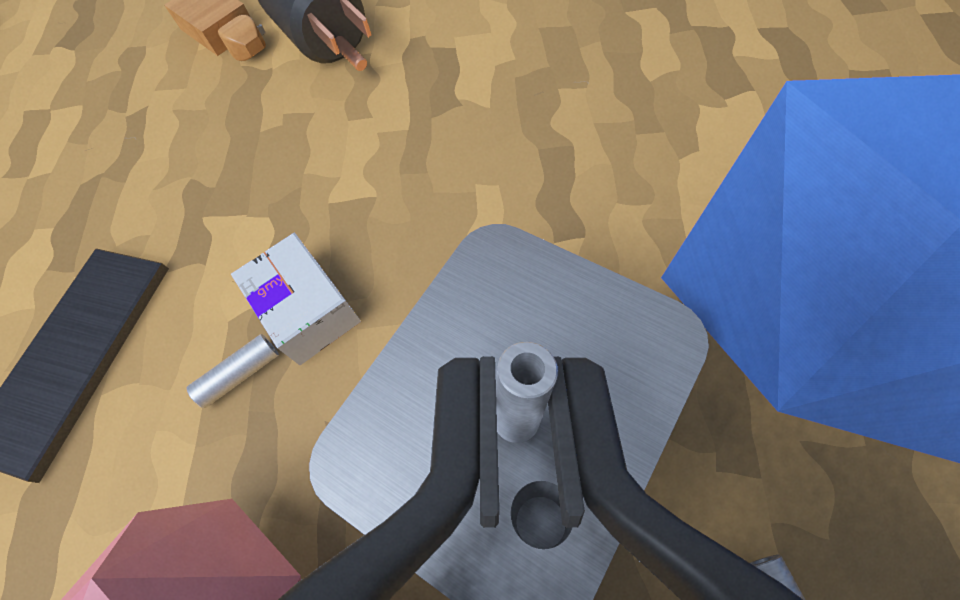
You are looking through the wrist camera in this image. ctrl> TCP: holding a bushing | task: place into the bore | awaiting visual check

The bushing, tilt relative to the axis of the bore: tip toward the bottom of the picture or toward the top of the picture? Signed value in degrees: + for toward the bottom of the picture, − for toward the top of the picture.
3

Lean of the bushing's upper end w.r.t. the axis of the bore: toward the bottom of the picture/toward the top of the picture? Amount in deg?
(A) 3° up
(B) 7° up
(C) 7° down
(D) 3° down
A
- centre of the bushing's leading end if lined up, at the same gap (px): [542, 513]
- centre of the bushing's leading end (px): [516, 419]
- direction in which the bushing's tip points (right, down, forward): [0.00, 0.49, 0.87]

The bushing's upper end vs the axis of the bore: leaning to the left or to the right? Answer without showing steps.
right
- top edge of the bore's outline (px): [540, 480]

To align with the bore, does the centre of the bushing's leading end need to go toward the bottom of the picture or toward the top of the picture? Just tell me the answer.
down

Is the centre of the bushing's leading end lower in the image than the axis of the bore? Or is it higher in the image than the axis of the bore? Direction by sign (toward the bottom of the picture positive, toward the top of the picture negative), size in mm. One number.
-14.3
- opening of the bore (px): [542, 514]
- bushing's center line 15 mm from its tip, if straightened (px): [512, 394]
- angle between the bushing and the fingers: 72°
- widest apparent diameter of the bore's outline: 69 px
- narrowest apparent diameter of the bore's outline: 63 px

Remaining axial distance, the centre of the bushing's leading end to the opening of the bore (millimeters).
Unclear when looking along the axis: probably 0 to 8 mm. A side view would help.
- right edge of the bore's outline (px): [574, 513]
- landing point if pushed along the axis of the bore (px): [516, 422]
